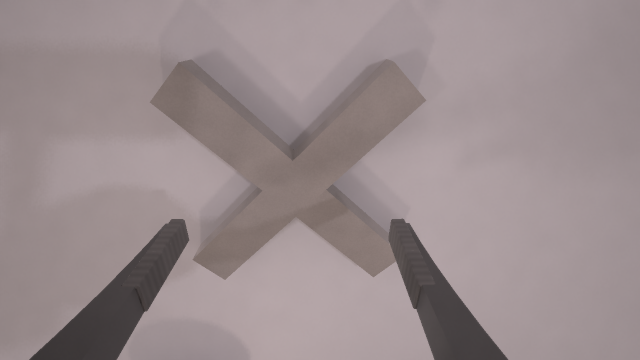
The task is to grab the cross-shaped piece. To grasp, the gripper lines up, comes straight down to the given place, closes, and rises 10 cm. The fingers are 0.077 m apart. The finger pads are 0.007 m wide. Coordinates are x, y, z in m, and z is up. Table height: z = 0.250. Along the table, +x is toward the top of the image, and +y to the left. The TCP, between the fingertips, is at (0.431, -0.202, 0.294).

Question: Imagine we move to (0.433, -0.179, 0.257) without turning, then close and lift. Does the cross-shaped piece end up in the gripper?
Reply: No

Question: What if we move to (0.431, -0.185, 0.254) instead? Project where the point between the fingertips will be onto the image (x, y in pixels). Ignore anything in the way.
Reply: (260, 182)

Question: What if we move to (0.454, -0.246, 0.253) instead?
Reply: (385, 138)

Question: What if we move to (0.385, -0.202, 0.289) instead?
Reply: (294, 302)
